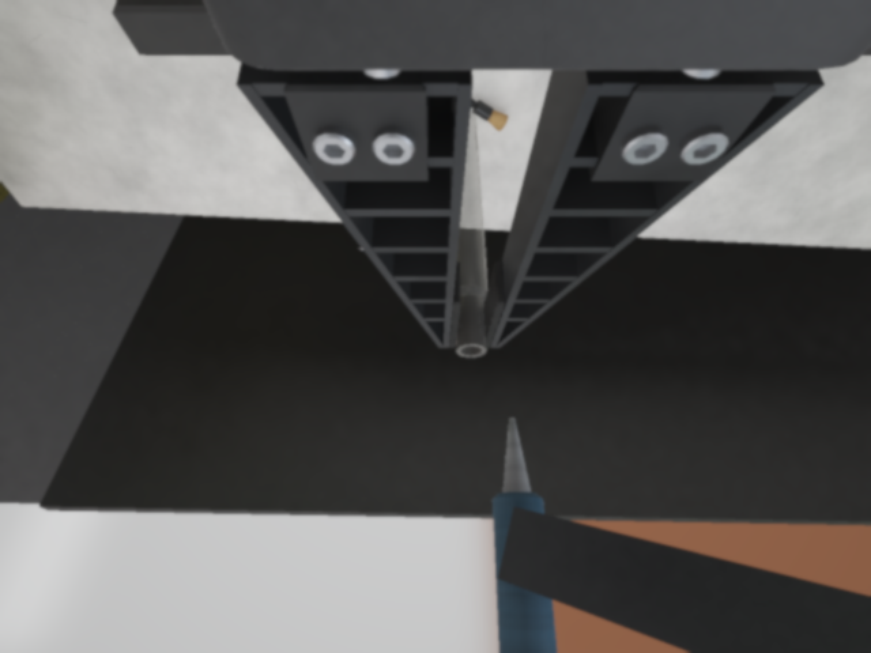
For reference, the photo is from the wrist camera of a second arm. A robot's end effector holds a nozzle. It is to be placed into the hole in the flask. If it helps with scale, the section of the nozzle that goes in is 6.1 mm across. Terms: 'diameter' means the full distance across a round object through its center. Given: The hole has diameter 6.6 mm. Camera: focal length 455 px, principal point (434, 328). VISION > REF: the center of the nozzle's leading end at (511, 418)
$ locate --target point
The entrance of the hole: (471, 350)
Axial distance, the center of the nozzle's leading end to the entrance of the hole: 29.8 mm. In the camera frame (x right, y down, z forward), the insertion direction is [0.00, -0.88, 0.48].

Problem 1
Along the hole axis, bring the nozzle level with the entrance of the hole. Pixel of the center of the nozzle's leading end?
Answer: (502, 307)
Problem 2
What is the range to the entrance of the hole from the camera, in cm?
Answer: 14.3 cm
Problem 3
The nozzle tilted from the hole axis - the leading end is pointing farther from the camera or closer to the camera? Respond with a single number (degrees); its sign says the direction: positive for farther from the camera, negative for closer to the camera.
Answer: 0
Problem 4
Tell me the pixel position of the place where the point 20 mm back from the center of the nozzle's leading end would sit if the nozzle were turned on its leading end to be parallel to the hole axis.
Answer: (519, 511)
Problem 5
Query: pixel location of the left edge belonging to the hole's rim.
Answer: (460, 351)
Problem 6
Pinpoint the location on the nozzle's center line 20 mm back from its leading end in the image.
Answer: (518, 511)
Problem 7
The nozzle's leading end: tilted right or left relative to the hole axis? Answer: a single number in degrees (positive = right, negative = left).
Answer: 1
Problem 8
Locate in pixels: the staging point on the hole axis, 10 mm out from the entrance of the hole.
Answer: (472, 380)
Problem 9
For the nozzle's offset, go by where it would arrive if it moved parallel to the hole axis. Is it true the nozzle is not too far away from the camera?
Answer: Yes
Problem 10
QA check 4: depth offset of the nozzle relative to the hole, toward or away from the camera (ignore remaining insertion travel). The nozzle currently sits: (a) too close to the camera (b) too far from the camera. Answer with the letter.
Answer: a
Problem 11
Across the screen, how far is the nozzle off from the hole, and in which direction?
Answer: 9.6 mm to the right
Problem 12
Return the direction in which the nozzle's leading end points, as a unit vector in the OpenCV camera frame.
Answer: [0.01, -0.88, 0.48]
